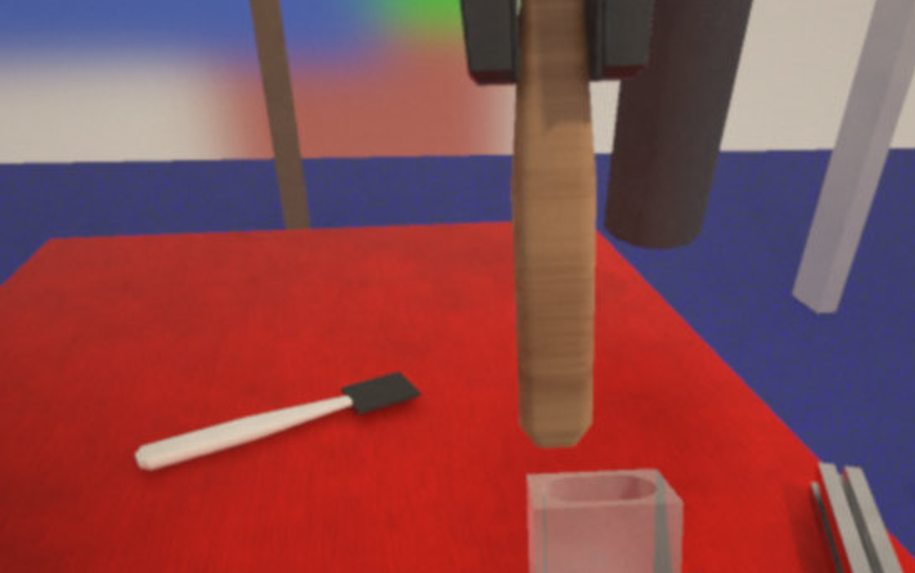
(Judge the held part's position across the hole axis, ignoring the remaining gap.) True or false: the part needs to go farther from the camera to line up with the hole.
False

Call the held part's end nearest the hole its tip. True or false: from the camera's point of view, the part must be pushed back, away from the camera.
False

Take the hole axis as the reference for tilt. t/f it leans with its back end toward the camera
true

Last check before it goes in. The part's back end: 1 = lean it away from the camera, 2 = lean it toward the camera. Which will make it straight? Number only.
1

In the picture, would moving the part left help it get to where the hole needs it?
No

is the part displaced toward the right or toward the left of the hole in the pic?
toward the left
